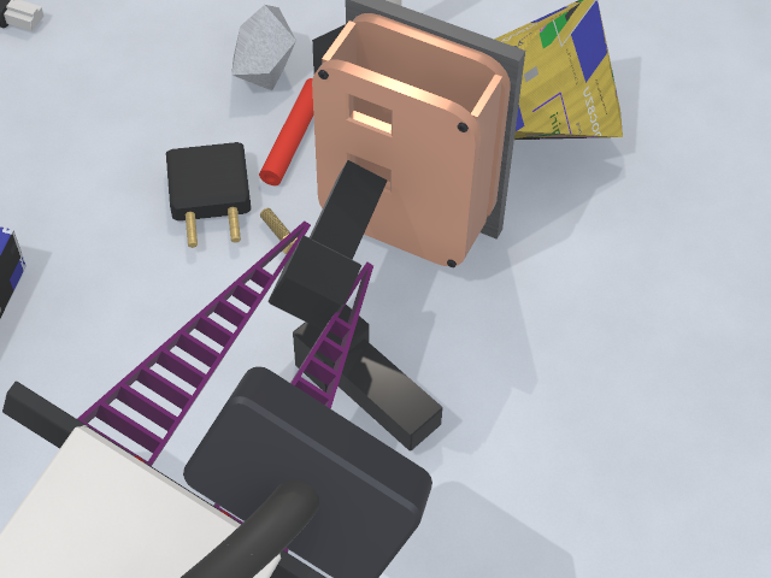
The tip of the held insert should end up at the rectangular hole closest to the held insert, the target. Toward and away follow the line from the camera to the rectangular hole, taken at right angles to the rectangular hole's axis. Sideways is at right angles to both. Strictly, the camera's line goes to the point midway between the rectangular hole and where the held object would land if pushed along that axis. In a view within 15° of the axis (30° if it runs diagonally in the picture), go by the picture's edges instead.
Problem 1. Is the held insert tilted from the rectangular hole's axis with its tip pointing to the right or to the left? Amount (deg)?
left, 7°
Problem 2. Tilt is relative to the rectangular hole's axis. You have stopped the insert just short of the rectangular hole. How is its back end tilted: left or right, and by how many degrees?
Right, 7°
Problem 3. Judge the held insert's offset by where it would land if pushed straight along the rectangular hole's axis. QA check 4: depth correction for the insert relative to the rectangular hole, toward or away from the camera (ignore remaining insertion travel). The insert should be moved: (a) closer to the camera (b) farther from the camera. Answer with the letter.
b
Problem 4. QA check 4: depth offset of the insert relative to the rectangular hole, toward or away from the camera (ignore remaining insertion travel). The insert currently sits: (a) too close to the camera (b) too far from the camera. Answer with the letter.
a
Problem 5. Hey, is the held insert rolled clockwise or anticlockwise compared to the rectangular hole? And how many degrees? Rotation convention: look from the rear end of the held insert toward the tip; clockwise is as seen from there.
clockwise, 20°
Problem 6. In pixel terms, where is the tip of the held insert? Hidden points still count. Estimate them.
(362, 177)
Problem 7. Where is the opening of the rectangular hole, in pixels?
(369, 173)
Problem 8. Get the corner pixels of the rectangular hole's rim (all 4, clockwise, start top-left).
(348, 154), (389, 170), (389, 192), (349, 176)
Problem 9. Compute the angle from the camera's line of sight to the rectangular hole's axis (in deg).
56°
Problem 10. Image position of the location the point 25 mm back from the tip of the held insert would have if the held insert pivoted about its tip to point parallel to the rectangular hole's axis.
(334, 221)
